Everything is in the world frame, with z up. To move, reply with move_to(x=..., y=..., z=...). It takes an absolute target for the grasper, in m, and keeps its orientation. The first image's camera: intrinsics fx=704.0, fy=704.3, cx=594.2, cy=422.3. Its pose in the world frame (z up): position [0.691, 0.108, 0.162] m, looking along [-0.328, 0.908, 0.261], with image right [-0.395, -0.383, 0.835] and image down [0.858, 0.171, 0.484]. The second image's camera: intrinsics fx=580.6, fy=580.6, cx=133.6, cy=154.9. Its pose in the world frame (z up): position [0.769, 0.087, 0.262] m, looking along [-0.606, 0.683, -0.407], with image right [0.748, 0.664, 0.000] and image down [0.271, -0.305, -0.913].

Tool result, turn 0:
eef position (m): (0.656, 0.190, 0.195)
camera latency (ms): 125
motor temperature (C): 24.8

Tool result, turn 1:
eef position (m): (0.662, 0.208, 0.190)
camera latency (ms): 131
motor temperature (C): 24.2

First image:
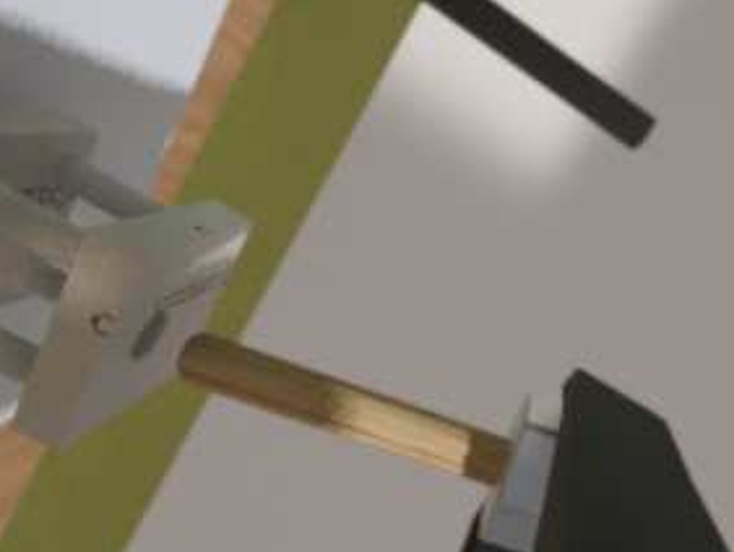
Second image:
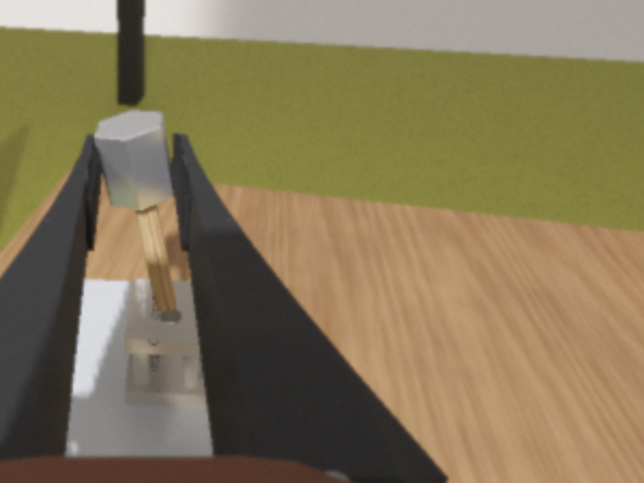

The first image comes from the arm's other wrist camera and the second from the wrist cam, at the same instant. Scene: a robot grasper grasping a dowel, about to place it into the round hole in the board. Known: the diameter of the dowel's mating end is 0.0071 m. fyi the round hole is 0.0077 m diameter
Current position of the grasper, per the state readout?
(0.662, 0.208, 0.190)
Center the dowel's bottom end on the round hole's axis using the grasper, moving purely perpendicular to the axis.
move_to(x=0.662, y=0.211, z=0.190)
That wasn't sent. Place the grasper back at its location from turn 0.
move_to(x=0.656, y=0.190, z=0.195)
